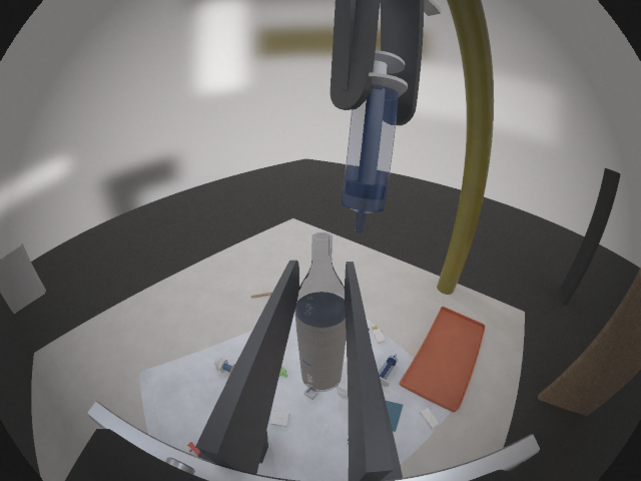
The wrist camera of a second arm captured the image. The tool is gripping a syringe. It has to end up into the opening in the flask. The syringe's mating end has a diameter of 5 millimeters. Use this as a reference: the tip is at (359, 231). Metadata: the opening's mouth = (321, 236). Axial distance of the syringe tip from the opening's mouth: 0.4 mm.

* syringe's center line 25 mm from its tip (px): (366, 182)
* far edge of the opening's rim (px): (322, 233)
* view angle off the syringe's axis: 72°
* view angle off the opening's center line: 66°
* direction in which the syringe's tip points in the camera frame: [-0.09, 0.93, 0.36]
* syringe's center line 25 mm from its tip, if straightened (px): (361, 182)
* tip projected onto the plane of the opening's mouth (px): (358, 232)
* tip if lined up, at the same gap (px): (321, 235)

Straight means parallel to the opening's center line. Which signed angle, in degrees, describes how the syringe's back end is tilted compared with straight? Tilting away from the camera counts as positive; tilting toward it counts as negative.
+4°

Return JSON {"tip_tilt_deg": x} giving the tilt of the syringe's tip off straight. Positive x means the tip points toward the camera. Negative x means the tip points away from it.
{"tip_tilt_deg": 4}

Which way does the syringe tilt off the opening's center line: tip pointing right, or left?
left

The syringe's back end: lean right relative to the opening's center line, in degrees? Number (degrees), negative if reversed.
5

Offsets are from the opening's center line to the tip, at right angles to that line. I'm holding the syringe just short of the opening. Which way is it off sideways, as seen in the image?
Right.

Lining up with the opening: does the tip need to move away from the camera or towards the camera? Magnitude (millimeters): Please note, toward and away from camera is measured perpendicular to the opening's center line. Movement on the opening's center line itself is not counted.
7 mm towards
